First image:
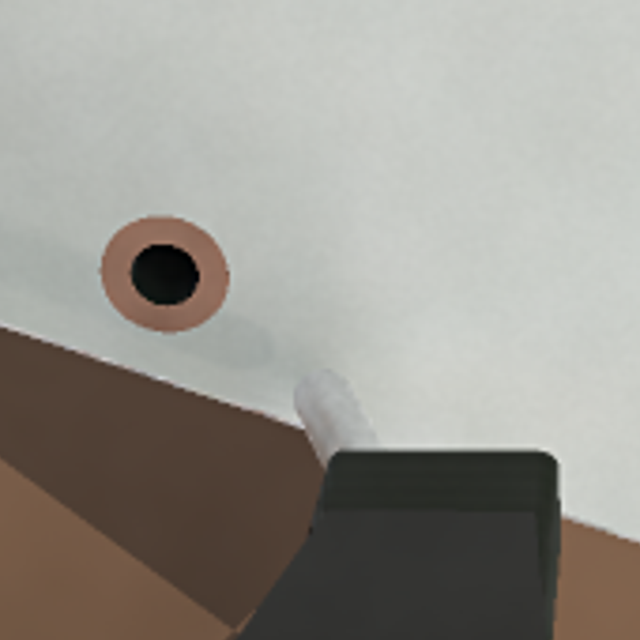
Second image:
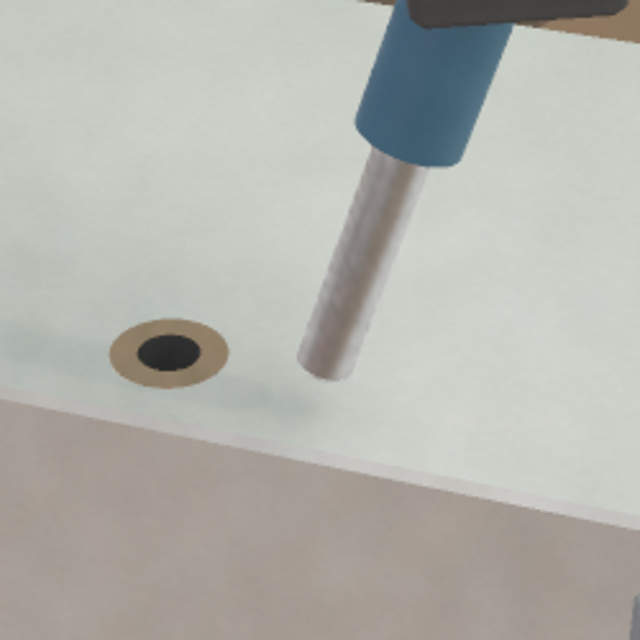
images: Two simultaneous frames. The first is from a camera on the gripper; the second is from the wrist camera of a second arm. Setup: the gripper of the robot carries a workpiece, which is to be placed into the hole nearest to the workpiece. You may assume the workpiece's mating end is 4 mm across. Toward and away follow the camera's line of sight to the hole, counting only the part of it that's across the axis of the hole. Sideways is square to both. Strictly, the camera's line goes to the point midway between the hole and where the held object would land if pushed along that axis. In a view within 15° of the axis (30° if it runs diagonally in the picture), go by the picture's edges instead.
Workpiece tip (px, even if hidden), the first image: (320, 393)
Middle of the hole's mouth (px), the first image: (165, 274)
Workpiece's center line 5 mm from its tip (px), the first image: (336, 423)
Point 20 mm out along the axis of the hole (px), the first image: (108, 410)
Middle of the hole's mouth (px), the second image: (169, 353)
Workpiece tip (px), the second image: (321, 370)
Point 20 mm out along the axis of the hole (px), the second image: (157, 98)
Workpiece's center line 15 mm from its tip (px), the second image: (393, 178)
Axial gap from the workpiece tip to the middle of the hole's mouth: 3.3 mm
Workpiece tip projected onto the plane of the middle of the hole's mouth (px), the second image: (321, 409)
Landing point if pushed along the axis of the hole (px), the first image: (325, 372)
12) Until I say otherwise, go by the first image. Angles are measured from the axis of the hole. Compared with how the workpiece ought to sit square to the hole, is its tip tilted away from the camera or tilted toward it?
Away from the camera
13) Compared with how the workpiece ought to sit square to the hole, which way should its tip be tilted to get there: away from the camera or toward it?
Toward it
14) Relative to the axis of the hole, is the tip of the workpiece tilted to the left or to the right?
Left
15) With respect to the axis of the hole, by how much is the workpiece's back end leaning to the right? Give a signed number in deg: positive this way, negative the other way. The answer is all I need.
16
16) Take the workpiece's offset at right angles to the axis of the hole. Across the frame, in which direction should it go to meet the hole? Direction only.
left
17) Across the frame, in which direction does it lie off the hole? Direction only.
right
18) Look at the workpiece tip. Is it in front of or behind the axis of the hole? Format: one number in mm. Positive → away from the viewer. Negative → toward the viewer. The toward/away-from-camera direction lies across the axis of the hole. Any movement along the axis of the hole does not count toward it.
3.5
